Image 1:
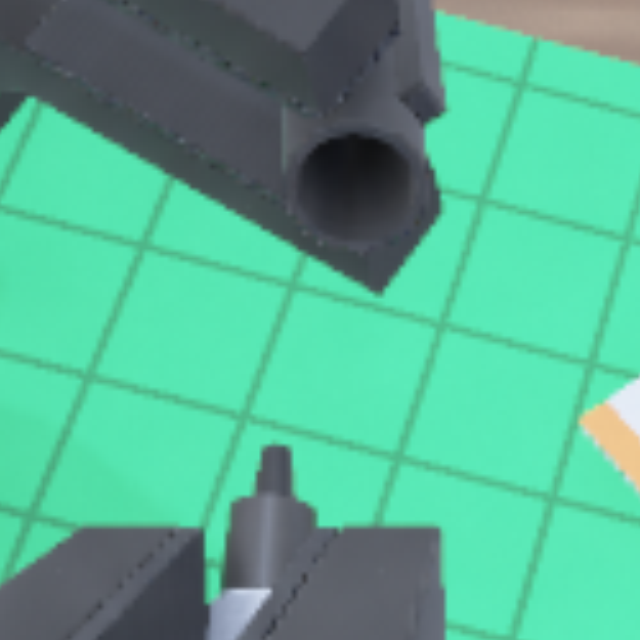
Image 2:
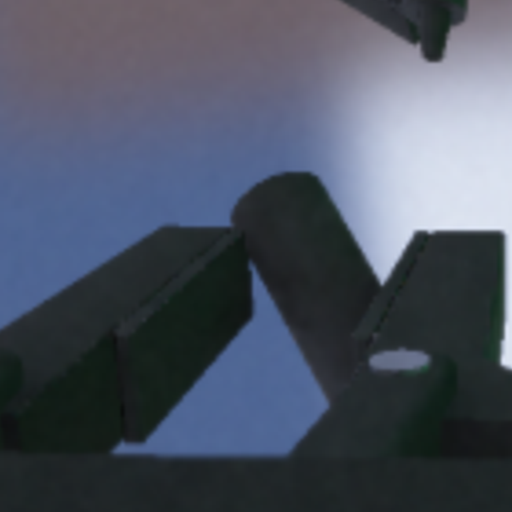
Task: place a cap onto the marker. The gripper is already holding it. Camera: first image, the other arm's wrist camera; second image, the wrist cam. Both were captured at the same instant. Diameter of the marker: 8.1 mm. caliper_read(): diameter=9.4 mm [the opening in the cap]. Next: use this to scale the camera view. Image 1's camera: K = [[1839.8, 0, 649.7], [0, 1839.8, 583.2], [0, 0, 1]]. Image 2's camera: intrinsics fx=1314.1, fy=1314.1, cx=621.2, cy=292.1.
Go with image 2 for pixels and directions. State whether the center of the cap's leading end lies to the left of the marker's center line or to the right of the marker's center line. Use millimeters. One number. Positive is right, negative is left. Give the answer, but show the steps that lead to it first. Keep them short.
Leading end at [276, 202], marker at [432, 57]
Gap along the axis ≈ 14.6 mm
Pushed straight on, it lands at [286, 88]
Its miss has a component of 143.4 px left
Scale that way ≈ 8.73 px/mm
Offset = 143.4 / 8.73 = 16.4 mm
Final answer: -16.4
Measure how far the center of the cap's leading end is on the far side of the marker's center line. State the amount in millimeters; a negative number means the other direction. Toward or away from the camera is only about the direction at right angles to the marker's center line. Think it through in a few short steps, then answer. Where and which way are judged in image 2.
Image 2: leading end at [276, 202], marker at [432, 57]
Image 1: leading end at [356, 189], marker at [277, 449]
Let g be the gap along the axis, d the offset away from image 2's camera, and s the offset to the right in image 2
s ≈ -16.4 mm
In image 2 it looks 18.2 mm out along the axis: 0.9 g + 0.43 d + 0.03 s = 18.2
In image 1 it looks 4.8 mm across the axis (right is positive): 0.91 d + 0.41 s = 4.8
Solving: g = 14.7 mm, d = 12.7 mm
Final answer: 12.7
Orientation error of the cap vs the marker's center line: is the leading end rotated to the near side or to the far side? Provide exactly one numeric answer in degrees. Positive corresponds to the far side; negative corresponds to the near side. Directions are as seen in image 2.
17
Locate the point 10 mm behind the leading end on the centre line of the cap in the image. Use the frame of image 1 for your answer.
[353, 130]
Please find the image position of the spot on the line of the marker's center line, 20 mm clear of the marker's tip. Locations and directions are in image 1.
[290, 239]
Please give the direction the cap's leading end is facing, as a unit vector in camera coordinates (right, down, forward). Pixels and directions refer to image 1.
[0.14, 0.64, -0.75]
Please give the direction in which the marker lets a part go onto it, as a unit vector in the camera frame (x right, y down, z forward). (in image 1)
[0.00, 0.96, -0.30]
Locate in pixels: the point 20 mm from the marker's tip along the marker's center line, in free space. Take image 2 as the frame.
[423, 223]
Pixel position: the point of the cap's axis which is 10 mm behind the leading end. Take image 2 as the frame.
[313, 267]
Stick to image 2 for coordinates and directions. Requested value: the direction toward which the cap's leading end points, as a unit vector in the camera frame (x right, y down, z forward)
[-0.52, -0.78, 0.36]
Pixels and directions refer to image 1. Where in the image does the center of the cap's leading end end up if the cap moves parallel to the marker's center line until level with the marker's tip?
[347, 359]
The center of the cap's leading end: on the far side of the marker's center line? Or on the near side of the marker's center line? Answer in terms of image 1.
Near side
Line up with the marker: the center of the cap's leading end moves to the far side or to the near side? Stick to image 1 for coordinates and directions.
Far side
